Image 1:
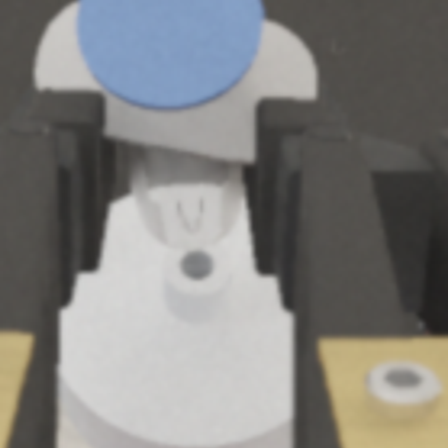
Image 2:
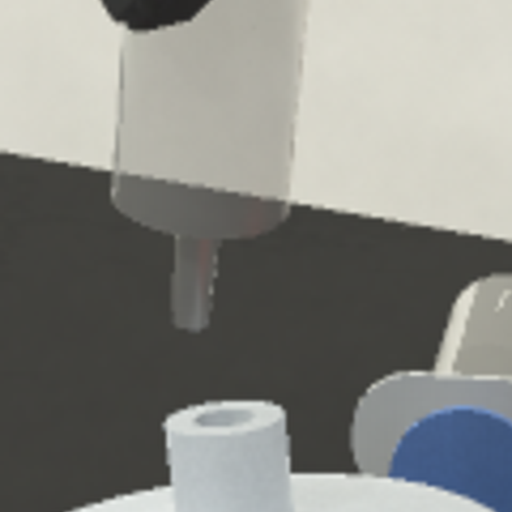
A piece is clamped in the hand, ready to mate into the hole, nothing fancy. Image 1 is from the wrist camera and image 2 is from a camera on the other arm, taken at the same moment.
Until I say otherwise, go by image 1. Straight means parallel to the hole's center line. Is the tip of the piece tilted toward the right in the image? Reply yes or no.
yes
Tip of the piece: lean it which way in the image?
Left
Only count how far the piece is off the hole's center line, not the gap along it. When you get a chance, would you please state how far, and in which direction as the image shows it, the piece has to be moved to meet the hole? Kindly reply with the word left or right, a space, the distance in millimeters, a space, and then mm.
right 1.3 mm
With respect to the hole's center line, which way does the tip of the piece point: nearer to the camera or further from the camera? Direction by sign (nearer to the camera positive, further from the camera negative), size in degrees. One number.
-16
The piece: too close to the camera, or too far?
Too far
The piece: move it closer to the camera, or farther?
Closer
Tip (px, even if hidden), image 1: (192, 223)
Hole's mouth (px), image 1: (197, 264)
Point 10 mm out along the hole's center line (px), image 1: (198, 237)
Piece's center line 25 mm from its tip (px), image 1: (187, 179)
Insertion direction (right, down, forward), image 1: [-0.04, 0.65, 0.76]
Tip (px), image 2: (190, 321)
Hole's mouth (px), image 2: (224, 417)
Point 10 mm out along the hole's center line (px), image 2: (215, 329)
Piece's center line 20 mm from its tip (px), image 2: (204, 148)
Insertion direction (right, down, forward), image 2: [0.08, 0.91, 0.40]
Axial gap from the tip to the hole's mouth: 11.0 mm
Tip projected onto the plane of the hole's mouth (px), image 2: (201, 418)
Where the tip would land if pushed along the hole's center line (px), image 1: (191, 254)
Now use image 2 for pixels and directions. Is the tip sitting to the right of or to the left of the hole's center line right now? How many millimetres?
2.6 mm left
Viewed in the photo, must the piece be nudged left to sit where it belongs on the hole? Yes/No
No
